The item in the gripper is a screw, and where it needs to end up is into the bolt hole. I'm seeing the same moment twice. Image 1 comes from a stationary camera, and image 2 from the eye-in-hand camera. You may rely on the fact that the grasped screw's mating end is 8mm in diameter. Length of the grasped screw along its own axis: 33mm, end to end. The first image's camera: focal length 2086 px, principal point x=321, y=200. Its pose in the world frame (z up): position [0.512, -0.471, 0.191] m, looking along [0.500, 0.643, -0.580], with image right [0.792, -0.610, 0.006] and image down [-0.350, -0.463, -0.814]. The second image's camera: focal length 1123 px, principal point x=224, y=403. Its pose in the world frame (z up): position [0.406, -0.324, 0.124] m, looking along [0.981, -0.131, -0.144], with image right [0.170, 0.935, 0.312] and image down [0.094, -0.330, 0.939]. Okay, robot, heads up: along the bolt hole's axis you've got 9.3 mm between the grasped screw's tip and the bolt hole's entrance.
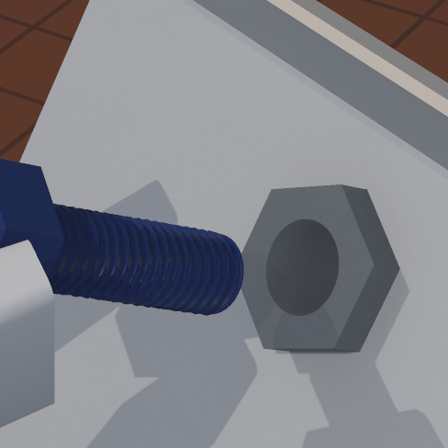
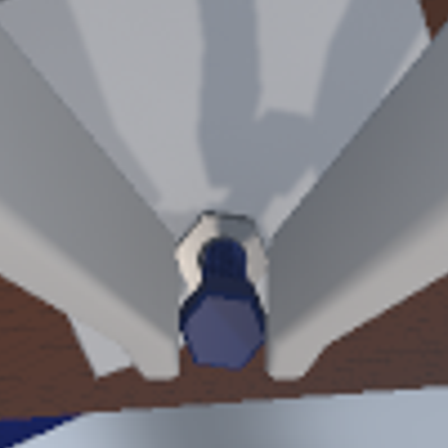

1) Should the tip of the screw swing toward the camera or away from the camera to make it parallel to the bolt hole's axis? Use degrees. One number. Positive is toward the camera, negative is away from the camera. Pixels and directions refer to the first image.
1
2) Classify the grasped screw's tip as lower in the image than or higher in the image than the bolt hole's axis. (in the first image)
Lower
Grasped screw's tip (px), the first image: x=214, y=274
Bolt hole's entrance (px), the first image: x=301, y=267
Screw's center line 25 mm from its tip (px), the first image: x=16, y=242
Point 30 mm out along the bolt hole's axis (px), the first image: x=71, y=232
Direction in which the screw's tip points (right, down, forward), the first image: [0.64, 0.13, 0.76]
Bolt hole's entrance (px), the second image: x=222, y=260
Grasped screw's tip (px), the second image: x=224, y=259
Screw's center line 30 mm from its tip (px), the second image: x=223, y=324
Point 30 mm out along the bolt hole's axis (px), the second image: x=222, y=316
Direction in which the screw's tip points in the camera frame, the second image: [0.01, -0.45, 0.90]
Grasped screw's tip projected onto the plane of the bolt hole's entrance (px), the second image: x=224, y=244
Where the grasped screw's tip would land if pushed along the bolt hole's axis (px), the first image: x=281, y=283
